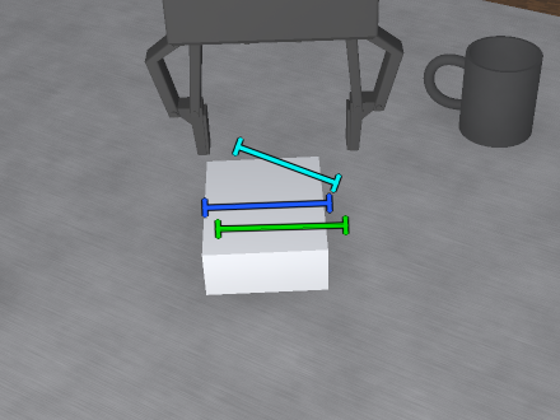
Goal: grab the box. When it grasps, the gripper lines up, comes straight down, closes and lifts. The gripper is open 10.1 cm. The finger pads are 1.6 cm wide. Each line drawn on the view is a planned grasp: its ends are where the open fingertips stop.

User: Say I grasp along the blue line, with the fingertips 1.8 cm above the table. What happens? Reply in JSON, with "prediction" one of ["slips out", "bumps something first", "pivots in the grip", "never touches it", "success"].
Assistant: {"prediction": "success"}
